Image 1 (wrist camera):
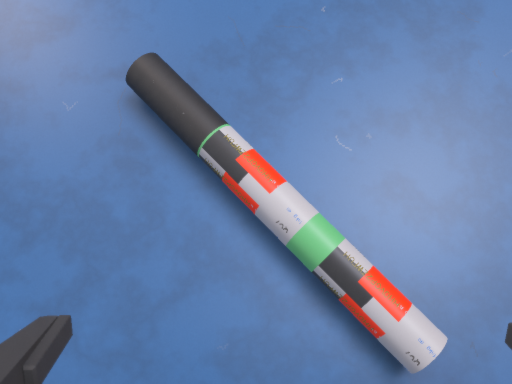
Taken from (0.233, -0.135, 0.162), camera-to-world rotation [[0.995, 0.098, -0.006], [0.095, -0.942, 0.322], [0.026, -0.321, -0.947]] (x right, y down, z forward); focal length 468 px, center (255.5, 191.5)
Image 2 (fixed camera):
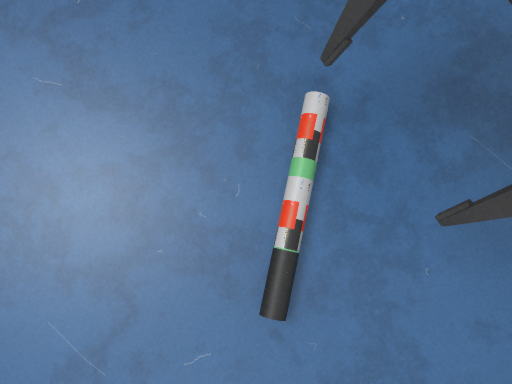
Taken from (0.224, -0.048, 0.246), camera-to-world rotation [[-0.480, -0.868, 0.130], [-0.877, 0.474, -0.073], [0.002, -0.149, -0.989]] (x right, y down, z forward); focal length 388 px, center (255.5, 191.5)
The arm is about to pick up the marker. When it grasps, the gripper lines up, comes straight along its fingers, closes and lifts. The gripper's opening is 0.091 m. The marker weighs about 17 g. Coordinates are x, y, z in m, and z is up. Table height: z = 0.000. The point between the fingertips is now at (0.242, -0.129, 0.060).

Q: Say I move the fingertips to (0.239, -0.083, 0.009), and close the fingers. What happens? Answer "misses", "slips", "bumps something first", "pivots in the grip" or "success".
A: slips

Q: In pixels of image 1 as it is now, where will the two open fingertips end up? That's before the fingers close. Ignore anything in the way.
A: (143, 190) and (407, 196)

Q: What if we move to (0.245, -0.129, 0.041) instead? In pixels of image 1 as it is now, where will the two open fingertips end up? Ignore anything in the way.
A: (109, 329) and (475, 335)

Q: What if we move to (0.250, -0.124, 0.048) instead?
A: (125, 309) and (509, 315)
